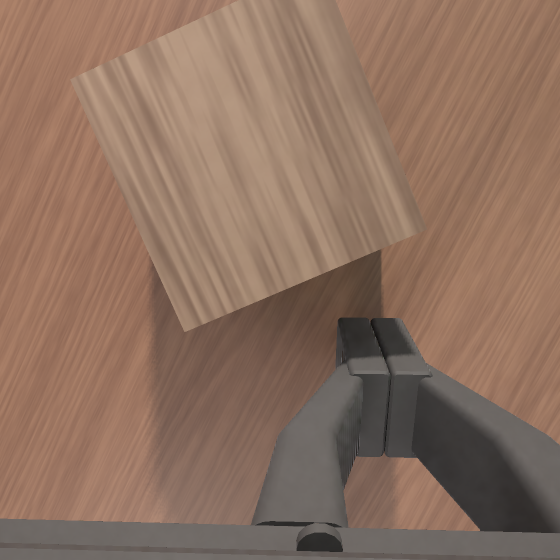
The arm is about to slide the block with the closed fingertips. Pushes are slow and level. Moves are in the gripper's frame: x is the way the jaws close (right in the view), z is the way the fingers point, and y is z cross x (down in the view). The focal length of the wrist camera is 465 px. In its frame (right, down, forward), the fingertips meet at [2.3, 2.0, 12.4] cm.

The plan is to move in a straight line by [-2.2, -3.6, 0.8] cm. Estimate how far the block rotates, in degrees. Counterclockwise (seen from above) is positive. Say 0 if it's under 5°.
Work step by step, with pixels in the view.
The push goes from [367, 353] to [285, 213].
In the view, it goes mostly up.
The center of mass is at [258, 171]. Projected to the push's height, it's at [261, 177].
The push's line passes through the center of mass.
Pushing up, through the center of mass, slides it with almost no turn.
Answer: 0
